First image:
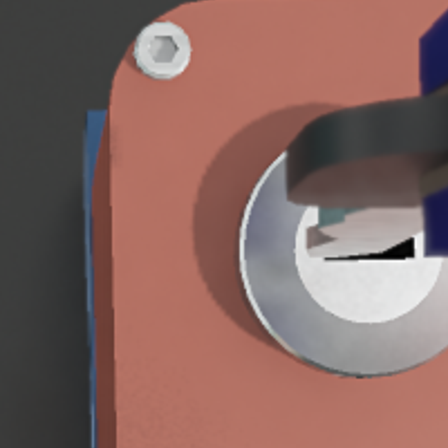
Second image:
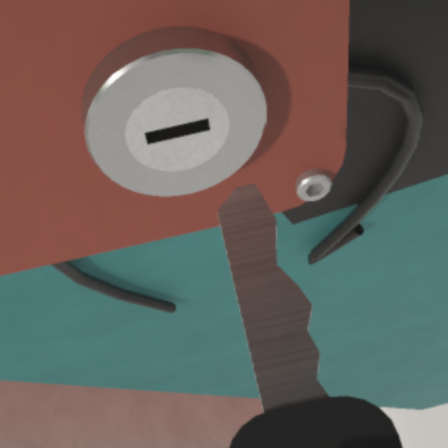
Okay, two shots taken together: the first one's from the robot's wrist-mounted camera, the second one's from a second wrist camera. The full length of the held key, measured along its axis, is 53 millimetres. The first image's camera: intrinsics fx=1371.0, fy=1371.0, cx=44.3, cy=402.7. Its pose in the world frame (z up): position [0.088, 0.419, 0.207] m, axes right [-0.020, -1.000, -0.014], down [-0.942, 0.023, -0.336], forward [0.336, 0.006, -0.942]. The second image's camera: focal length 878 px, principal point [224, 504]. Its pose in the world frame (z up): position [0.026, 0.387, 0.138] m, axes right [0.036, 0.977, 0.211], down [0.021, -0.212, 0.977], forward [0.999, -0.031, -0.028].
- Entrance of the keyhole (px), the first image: [369, 249]
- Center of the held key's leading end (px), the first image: [324, 247]
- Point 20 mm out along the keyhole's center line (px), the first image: [423, 229]
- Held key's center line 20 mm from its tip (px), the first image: [376, 214]
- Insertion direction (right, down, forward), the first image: [0.01, -0.03, 1.00]
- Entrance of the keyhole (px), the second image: [177, 131]
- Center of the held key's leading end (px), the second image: [246, 190]
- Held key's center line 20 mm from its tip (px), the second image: [277, 316]
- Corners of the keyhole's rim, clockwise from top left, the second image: [144, 132], [208, 117], [210, 130], [147, 144]
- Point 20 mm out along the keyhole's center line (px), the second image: [202, 243]
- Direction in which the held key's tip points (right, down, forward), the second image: [-0.19, -0.92, 0.36]
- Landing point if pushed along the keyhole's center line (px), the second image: [227, 115]
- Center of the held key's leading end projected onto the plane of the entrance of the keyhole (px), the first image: [297, 258]

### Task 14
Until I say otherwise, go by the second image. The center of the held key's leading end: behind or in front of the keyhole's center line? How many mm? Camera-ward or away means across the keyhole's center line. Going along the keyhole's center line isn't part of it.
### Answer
0.5 mm in front

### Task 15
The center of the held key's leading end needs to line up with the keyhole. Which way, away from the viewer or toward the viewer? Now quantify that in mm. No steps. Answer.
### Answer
0.5 mm away

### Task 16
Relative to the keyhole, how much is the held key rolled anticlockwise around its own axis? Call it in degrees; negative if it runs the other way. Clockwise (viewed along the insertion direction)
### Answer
0.0

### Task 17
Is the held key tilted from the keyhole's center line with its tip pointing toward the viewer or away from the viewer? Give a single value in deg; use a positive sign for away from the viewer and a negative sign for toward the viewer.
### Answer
-2.0

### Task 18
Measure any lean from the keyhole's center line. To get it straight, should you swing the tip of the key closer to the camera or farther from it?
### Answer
farther
